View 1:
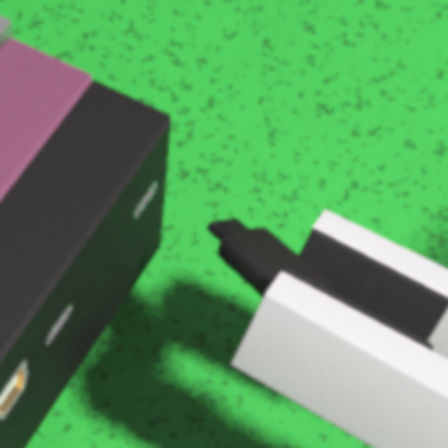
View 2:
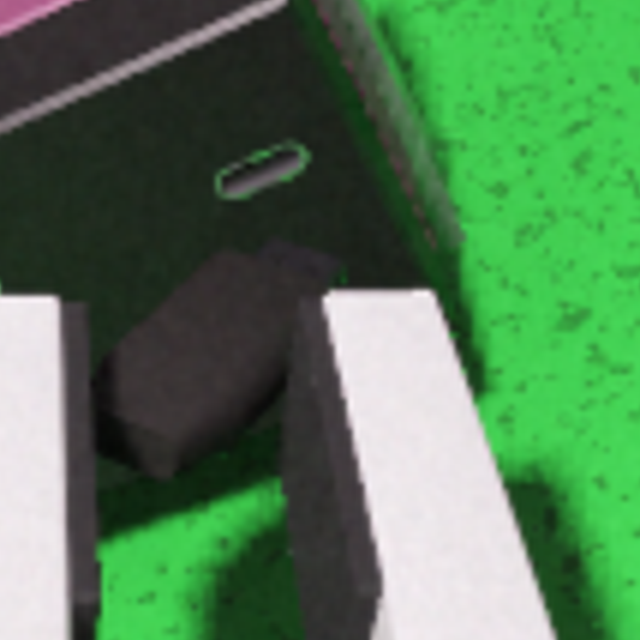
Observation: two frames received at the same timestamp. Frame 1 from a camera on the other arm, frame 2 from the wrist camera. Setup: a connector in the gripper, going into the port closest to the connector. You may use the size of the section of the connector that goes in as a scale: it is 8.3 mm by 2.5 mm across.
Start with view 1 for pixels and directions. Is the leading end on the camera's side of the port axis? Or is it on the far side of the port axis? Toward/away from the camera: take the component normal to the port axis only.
far side
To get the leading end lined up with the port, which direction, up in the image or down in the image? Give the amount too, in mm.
2.5 mm down
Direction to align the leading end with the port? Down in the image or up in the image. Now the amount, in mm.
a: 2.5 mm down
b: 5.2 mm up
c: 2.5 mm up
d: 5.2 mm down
a
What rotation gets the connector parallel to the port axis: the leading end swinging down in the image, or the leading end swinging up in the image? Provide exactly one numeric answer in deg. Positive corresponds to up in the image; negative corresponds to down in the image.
-12
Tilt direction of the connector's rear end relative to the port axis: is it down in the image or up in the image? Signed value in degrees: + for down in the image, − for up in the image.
12
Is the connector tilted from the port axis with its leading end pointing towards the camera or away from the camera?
away
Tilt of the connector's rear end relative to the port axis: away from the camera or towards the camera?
towards
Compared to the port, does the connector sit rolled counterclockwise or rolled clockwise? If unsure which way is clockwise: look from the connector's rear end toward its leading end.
clockwise
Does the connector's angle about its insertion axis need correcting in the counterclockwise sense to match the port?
Yes.
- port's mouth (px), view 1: x=145, y=200
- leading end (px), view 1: x=222, y=224
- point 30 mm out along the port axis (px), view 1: x=274, y=262
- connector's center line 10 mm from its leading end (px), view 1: x=250, y=249
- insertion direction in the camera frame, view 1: [-0.86, -0.45, 0.25]
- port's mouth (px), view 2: x=261, y=171
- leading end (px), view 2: x=307, y=258
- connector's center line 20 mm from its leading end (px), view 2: x=202, y=368
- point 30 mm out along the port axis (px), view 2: x=294, y=366
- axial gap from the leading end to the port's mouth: 16.6 mm
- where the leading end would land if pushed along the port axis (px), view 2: x=287, y=159
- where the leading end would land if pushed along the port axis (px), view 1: x=152, y=190
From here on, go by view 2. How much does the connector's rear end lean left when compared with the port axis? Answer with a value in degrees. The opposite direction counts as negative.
30
